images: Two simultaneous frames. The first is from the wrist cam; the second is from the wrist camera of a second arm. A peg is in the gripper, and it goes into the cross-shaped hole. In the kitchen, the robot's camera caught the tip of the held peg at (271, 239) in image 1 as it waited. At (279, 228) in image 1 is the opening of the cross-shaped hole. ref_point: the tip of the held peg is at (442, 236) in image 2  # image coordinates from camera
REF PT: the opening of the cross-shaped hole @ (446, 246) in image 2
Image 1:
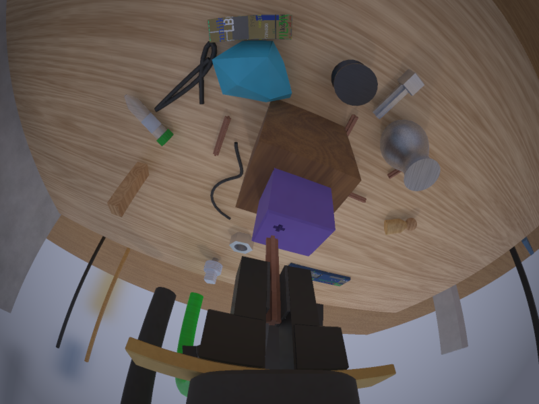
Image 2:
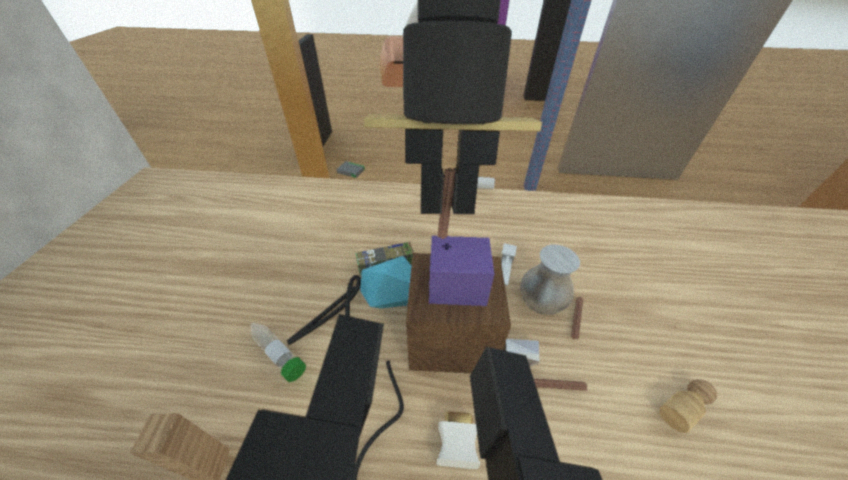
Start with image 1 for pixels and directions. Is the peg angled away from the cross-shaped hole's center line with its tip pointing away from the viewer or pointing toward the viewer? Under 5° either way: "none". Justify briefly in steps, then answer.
If it were straight, the peg would be seen about 57° from end-on
It's seen about 48° from end-on
Its back end leans 57 - 48 = 9° toward the viewer, so its tip points away from the viewer
So: Away

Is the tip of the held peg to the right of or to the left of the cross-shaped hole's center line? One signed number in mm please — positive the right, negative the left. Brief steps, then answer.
Tip at (271, 239), cross-shaped hole at (279, 228)
Gap along the axis ≈ 10.6 mm
Pushed straight in, it lands at (273, 226)
Its miss has a component of 5.7 px to the left
Scale that way ≈ 1.49 px/mm
Offset = 5.7 / 1.49 = 3.8 mm
So: -3.8

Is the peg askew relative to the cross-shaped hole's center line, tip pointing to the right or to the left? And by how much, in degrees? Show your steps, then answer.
Tip at (271, 239)
50 mm back along its center line: (272, 311)
If it were straight, that would be at (261, 315)
The difference has a component of 10.4 px to the right
At about 1.94 px/mm, that's 10.4 / 1.94 = 5.4 mm
Its back end leans asin(5.4 / 50) = 6° that way, so its tip points to the left
So: 6° left
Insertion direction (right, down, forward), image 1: [0.11, -0.72, 0.68]
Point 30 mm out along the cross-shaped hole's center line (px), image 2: (448, 218)
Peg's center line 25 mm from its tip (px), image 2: (445, 209)
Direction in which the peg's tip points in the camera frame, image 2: [-0.07, 0.83, 0.56]
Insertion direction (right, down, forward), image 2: [-0.01, 0.71, 0.70]
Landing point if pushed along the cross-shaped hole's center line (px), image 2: (441, 245)

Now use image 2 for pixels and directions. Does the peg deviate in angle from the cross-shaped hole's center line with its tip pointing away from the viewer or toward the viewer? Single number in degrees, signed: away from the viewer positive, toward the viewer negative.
-11

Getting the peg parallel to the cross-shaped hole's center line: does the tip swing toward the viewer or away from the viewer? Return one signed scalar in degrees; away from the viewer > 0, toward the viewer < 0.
11
